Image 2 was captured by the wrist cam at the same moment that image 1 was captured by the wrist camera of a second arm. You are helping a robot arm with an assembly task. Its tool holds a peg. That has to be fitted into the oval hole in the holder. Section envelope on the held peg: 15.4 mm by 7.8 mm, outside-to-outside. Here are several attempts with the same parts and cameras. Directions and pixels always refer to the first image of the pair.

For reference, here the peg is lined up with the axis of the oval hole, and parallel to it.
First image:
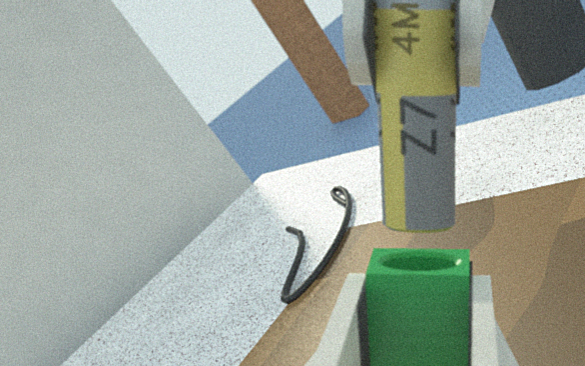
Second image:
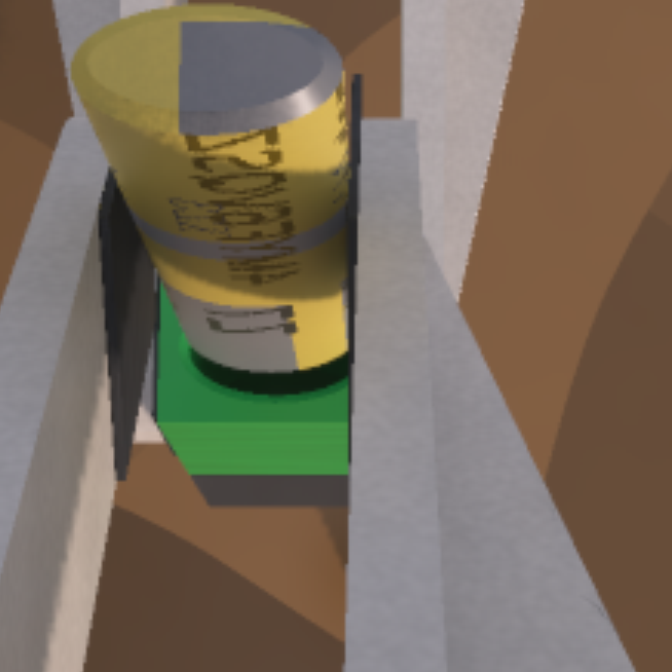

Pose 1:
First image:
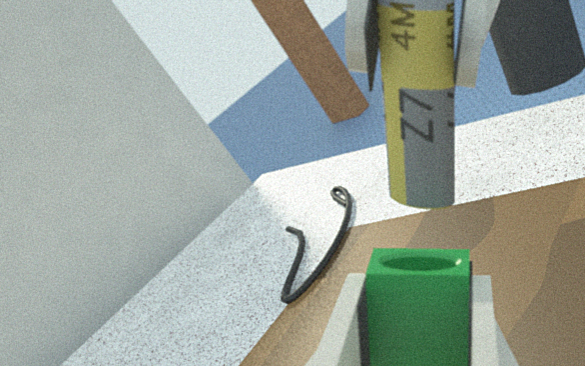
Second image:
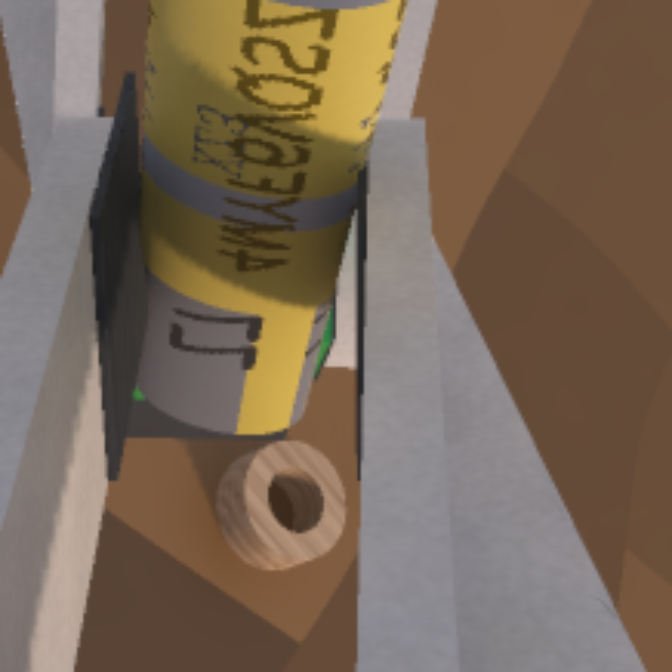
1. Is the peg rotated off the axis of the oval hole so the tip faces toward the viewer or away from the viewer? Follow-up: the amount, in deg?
10.7 degrees away

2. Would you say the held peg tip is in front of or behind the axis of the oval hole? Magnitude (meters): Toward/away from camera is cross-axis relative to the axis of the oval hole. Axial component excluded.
0.013 m behind

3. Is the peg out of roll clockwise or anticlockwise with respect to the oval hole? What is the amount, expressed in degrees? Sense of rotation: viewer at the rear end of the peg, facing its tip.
13.5 degrees clockwise
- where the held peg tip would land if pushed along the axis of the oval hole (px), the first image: x=422, y=237

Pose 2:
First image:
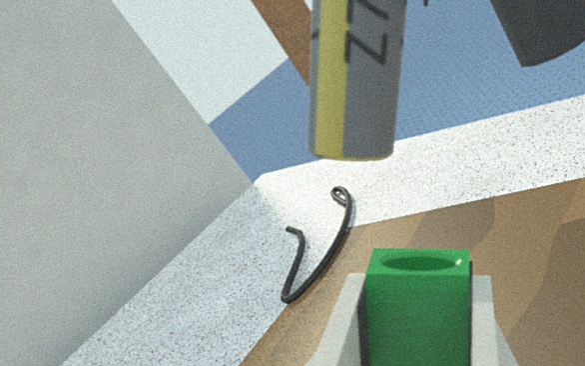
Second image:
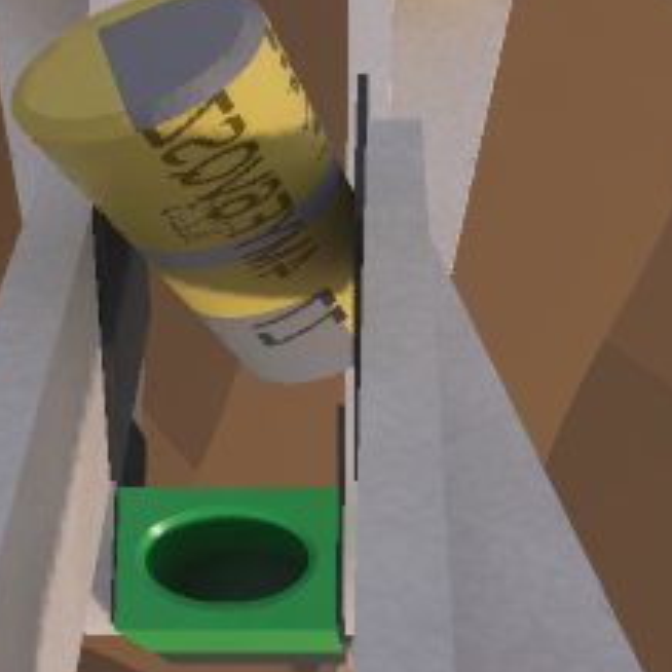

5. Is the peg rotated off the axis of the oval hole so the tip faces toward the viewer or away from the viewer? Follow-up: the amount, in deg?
1.4 degrees away

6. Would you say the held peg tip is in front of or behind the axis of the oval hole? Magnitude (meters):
0.016 m in front

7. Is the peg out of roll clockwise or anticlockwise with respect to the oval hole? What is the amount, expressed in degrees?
21.1 degrees anticlockwise
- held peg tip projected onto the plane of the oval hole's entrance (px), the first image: x=359, y=295

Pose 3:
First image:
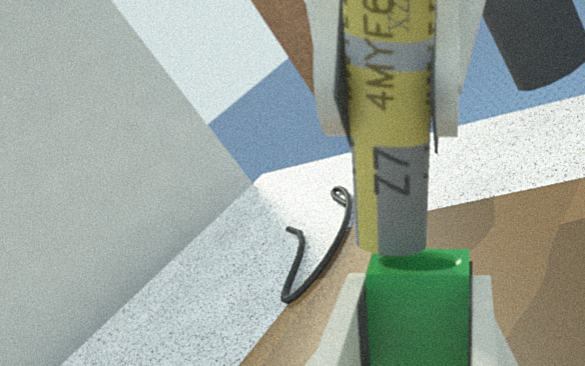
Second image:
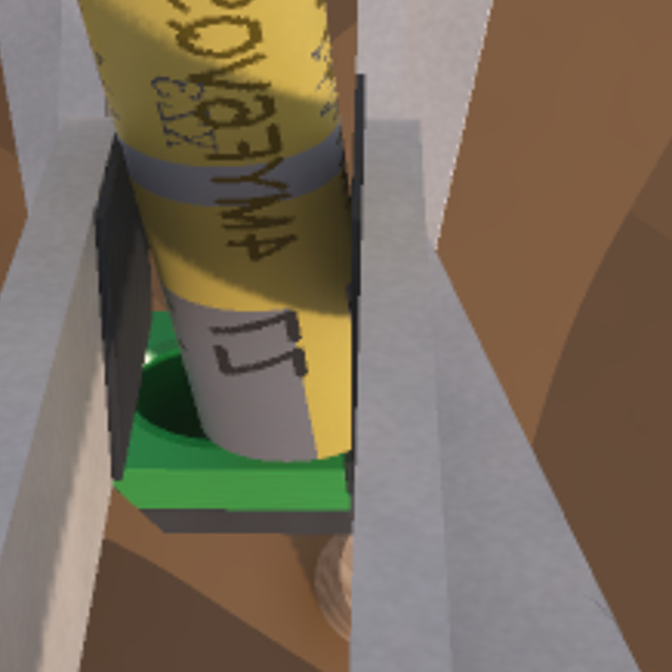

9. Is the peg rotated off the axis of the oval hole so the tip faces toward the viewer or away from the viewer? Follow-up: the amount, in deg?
17.7 degrees away

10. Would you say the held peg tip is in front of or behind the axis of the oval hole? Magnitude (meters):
0.004 m behind

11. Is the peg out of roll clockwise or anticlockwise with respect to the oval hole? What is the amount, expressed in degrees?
0.3 degrees anticlockwise
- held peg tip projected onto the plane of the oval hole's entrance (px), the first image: x=391, y=254

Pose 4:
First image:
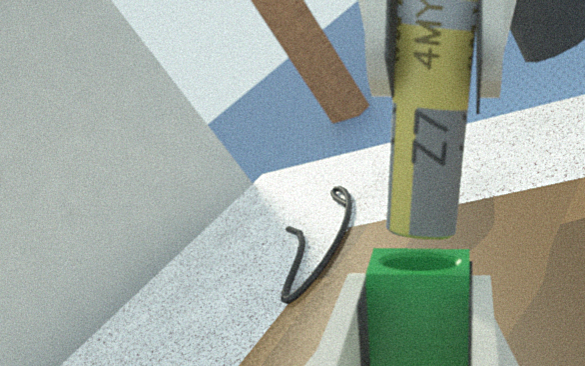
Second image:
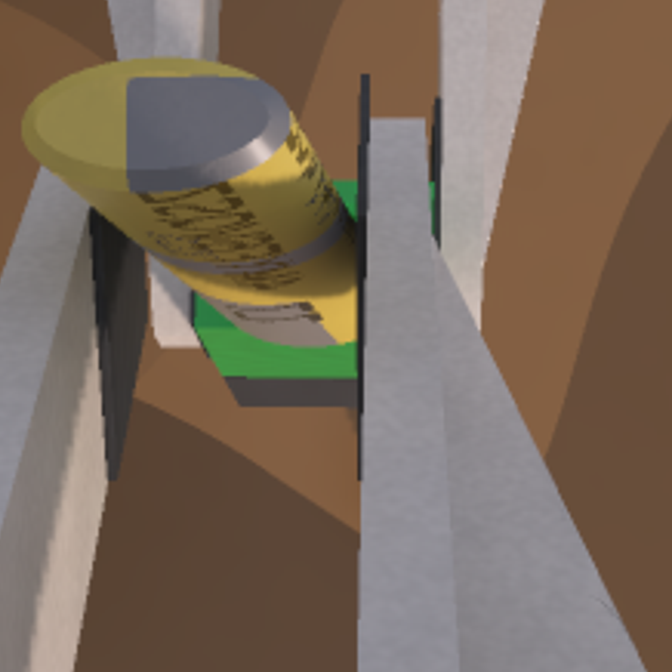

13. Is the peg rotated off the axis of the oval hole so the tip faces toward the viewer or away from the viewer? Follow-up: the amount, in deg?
0.9 degrees toward

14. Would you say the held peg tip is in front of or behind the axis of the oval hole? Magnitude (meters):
0.005 m behind

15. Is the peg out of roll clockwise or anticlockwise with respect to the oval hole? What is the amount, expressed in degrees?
1.2 degrees anticlockwise
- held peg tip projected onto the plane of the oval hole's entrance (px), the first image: x=420, y=251
